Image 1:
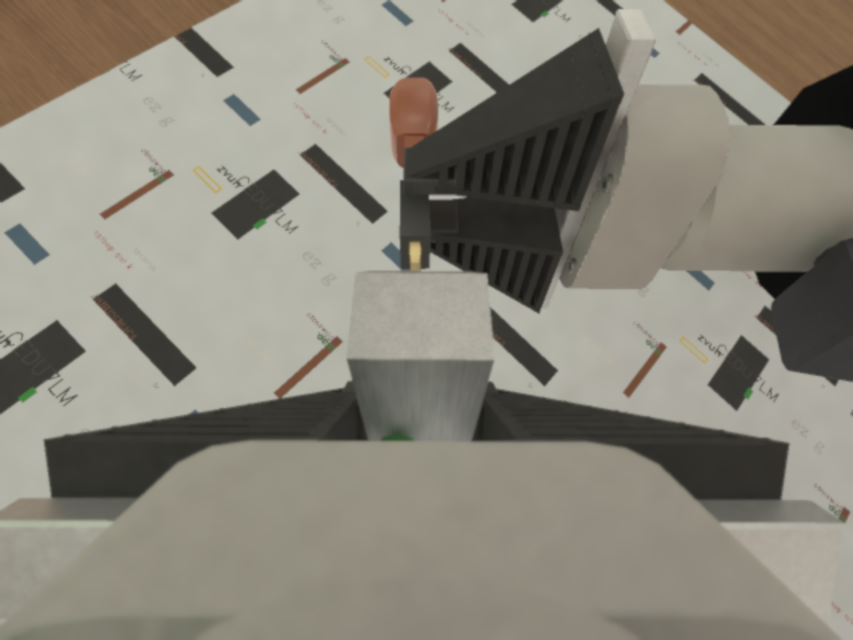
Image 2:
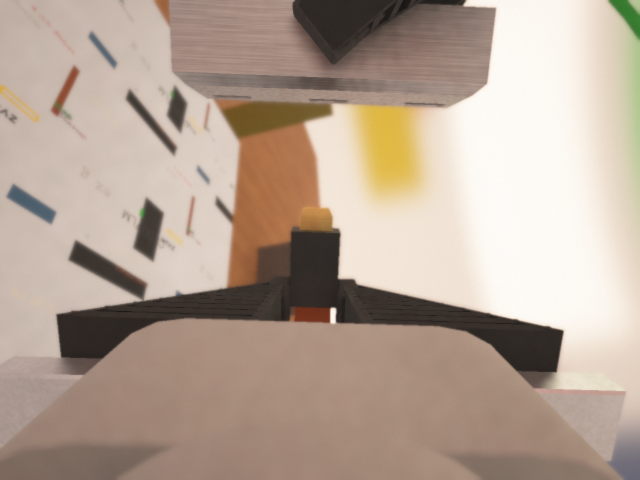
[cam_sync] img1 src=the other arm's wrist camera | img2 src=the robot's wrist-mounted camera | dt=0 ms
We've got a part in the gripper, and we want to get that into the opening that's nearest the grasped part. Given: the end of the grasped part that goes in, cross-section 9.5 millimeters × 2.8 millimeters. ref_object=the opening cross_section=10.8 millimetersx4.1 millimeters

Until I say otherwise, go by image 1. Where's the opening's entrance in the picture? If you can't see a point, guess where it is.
(400, 363)

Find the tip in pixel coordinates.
(415, 271)

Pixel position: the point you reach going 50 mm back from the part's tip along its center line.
(414, 152)

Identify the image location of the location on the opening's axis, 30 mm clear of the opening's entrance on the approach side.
(403, 264)

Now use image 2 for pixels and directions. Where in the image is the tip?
(316, 207)

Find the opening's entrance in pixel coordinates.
(328, 101)

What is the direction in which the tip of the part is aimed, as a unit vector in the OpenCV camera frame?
[0.04, -0.98, -0.21]

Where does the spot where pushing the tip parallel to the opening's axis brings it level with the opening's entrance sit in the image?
(320, 98)

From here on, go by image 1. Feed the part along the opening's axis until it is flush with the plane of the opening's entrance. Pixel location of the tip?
(413, 367)

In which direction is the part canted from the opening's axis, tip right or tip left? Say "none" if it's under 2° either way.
none

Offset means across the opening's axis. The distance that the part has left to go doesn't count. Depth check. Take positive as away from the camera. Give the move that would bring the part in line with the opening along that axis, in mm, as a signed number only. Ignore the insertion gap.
-2

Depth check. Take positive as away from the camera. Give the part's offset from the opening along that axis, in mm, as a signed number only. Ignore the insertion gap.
+2

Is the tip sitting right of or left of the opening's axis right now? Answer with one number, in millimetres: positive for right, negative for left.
3

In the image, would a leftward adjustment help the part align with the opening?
Yes
